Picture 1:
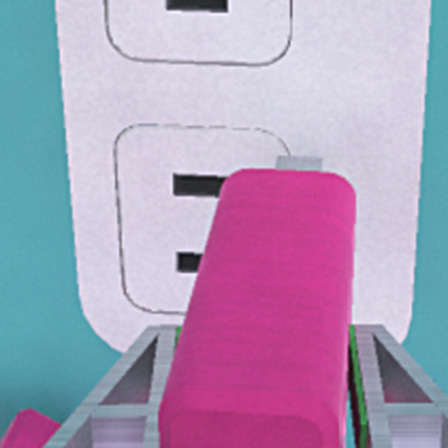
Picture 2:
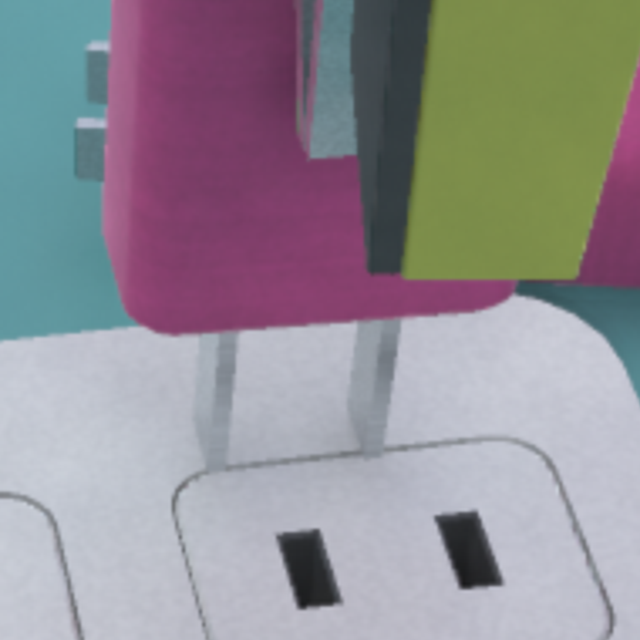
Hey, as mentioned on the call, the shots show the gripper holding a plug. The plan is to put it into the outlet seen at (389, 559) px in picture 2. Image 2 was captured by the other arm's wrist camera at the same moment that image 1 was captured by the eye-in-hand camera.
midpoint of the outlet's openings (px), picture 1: (203, 225)
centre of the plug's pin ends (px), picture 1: (299, 200)
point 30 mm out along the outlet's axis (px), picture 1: (162, 344)
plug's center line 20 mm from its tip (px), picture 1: (287, 278)
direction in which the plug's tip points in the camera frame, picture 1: [0.10, -0.46, 0.88]
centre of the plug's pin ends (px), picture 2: (286, 442)
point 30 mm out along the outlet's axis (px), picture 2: (422, 251)
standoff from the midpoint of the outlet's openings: 0.4 mm
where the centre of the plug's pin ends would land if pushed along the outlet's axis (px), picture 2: (286, 446)
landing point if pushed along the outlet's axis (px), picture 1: (300, 198)

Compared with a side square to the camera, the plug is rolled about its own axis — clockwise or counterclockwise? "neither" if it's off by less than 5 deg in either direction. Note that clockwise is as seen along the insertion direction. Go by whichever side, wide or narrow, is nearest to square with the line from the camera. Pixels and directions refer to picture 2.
counterclockwise

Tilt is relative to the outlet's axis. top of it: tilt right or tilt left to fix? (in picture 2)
left

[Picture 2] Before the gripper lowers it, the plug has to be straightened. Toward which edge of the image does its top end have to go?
Left

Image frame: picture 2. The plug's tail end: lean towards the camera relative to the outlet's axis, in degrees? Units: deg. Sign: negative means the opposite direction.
-1

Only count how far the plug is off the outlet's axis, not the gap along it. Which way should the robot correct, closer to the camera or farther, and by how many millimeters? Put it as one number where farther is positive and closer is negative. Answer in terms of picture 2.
-11.9 mm

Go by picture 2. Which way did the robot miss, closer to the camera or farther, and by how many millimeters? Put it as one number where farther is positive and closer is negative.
+11.9 mm

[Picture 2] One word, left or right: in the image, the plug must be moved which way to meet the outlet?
right

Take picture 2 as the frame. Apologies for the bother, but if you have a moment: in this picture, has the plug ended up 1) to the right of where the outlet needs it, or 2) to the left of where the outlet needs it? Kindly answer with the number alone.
2

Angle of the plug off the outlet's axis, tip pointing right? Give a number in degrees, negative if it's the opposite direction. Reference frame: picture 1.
-1
